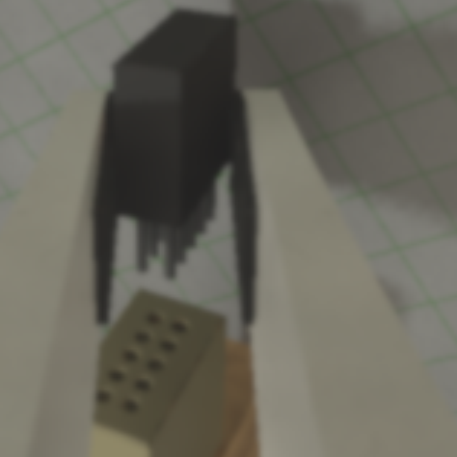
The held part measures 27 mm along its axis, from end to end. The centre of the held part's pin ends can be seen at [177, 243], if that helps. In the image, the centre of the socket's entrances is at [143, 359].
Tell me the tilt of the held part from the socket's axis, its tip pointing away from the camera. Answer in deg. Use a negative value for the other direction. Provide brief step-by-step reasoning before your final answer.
If it were straight, the held part would be seen about 49° from end-on
It's seen about 58° from end-on
Its tail end leans 58 - 49 = 9° further from the camera, so its tip points nearer to the camera
Answer: -9
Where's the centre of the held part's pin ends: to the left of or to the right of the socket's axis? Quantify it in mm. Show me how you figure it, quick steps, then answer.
Tip at [177, 243], socket at [143, 359]
Gap along the axis ≈ 11.4 mm
Pushed straight in, it lands at [177, 311]
Its miss has a component of 34.0 px to the right
Scale that way ≈ 7.99 px/mm
Offset = 34.0 / 7.99 = 4.3 mm
Answer: 4.3 mm right
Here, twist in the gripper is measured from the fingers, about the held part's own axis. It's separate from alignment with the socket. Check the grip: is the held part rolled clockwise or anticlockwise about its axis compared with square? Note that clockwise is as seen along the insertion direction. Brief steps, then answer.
Across its tip, its midline runs from [159, 239] to [196, 247]
Square in the fingers, that would run from [158, 243] to [197, 243]
So it's rolled about 22° clockwise
Answer: Clockwise
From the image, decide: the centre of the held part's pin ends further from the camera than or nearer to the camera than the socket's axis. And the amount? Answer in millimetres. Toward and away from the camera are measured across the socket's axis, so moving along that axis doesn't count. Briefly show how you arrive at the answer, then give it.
Tip at [177, 243], socket at [143, 359]
Gap along the axis ≈ 11.4 mm
Pushed straight in, it lands at [177, 311]
Its miss has a component of 47.4 px further from the camera
Scale that way ≈ 5.83 px/mm
Offset = 47.4 / 5.83 = 8.1 mm
Answer: 8.1 mm further
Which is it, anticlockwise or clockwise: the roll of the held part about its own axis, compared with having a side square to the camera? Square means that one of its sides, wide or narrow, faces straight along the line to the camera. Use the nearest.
Clockwise
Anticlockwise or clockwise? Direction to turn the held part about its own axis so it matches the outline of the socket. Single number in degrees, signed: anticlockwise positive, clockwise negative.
-3
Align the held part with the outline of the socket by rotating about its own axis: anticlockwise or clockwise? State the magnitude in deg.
3° clockwise
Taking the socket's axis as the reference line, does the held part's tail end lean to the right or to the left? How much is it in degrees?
0°
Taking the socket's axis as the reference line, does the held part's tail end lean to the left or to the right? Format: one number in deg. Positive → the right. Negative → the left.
0
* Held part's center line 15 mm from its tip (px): [178, 134]
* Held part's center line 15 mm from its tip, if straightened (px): [178, 143]
